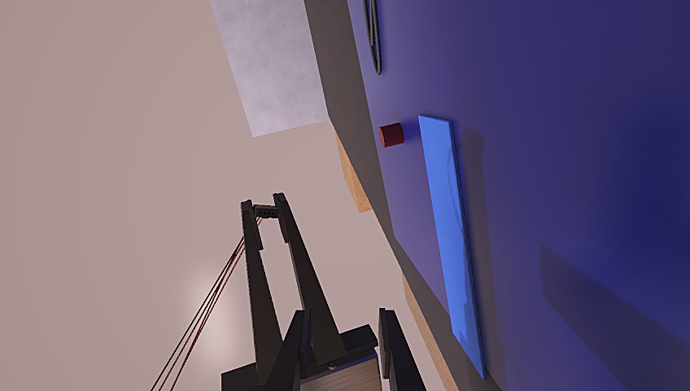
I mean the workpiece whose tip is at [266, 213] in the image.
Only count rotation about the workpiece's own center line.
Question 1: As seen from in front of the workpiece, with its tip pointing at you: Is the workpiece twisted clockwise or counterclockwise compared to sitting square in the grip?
Clockwise
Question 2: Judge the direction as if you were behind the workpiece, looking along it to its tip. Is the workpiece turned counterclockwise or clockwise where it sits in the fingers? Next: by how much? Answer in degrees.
Counterclockwise, 18°
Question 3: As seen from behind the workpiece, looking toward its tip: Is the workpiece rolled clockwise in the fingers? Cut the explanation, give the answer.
No
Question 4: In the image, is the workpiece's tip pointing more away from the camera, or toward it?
Toward
